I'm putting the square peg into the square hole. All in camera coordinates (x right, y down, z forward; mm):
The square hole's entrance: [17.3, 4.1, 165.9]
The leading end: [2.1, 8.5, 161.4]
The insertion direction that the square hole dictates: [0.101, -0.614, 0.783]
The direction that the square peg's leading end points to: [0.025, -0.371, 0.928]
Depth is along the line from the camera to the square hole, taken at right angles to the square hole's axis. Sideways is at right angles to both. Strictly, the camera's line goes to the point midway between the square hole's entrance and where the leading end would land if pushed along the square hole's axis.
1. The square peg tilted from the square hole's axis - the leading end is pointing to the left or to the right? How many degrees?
Left, 4 deg
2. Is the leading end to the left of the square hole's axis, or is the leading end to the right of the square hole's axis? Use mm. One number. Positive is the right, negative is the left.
-14.5
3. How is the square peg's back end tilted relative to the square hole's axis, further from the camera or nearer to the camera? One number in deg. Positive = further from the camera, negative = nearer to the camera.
-16
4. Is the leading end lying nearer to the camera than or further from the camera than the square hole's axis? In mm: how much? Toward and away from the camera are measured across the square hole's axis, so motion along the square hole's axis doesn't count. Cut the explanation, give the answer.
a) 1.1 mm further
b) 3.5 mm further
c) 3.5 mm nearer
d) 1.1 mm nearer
a
